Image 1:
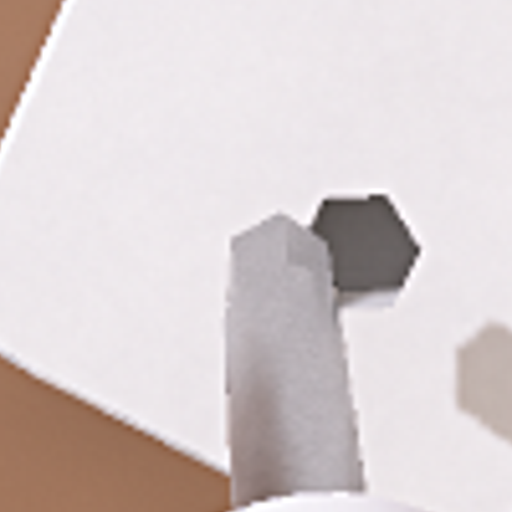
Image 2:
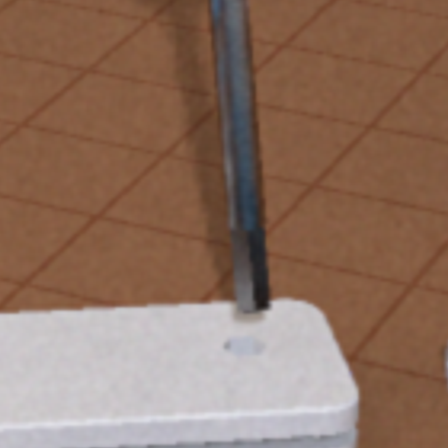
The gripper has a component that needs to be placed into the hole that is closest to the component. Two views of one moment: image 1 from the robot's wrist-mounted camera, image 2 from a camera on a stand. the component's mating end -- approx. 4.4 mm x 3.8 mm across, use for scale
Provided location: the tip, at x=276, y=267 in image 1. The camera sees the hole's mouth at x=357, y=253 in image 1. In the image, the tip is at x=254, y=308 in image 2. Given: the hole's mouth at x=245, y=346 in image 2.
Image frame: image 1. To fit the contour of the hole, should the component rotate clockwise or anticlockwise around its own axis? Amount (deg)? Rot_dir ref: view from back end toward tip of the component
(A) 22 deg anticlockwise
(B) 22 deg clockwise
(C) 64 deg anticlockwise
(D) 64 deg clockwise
B
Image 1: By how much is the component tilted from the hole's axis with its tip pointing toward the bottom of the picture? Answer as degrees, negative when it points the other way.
1
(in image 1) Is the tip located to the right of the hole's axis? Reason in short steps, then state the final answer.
Tip at x=276, y=267, hole at x=357, y=253
Gap along the axis ≈ 6.1 mm
Pushed straight in, it lands at x=299, y=232
Its miss has a component of 58.6 px to the left
Scale that way ≈ 24.24 px/mm
Offset = 58.6 / 24.24 = 2.4 mm
So: No
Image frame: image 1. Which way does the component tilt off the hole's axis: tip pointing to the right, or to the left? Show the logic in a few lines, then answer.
Tip at x=276, y=267
30 mm back along its center line: x=294, y=455
If it were straight, that would be at x=139, y=468
The difference has a component of 152.8 px to the right
At about 29.0 px/mm, that's 152.8 / 29.0 = 5.3 mm
Its back end leans asin(5.3 / 30) = 10° that way, so its tip points to the left
So: Left
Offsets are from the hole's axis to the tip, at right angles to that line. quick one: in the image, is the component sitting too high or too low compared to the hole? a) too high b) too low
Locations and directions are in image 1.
a
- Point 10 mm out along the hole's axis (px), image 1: x=321, y=311
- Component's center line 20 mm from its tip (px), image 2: x=239, y=138
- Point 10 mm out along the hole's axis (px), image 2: x=248, y=267
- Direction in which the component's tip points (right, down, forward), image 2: [0.10, 0.95, 0.29]
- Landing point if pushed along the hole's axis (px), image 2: x=251, y=356
